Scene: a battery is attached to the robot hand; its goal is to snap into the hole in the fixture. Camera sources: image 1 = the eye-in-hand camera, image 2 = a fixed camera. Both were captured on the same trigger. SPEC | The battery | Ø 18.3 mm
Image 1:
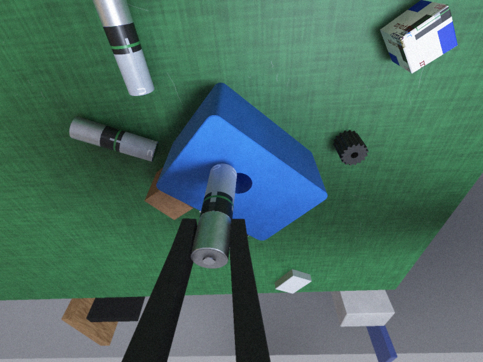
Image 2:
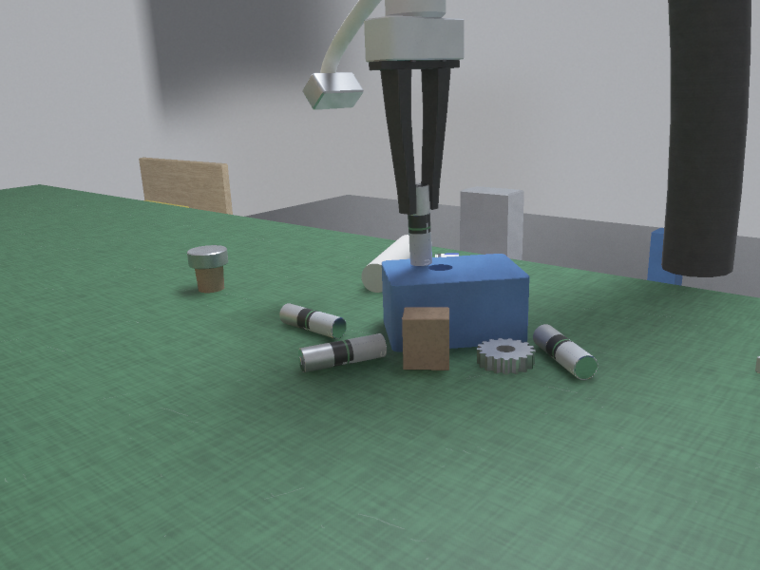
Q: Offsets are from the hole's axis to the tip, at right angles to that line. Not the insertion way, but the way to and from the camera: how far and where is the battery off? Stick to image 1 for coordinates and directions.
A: 11 mm too close to the camera

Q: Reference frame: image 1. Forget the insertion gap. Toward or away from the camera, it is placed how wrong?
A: Too much toward the camera

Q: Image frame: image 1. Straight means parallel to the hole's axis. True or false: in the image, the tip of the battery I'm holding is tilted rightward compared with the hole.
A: True

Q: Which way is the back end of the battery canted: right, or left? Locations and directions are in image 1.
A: It's canted left.

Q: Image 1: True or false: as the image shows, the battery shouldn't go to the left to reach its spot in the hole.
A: True
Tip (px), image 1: [223, 173]
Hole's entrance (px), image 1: [238, 183]
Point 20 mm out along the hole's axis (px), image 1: [237, 203]
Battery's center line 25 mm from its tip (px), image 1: [219, 200]
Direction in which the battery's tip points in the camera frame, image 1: [0.05, -0.65, 0.75]
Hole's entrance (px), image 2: [440, 267]
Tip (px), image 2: [421, 263]
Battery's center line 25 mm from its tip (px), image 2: [419, 234]
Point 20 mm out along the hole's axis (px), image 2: [440, 243]
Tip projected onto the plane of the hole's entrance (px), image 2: [421, 267]
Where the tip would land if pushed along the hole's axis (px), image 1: [223, 170]

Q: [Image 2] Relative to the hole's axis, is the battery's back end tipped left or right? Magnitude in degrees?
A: 2° left
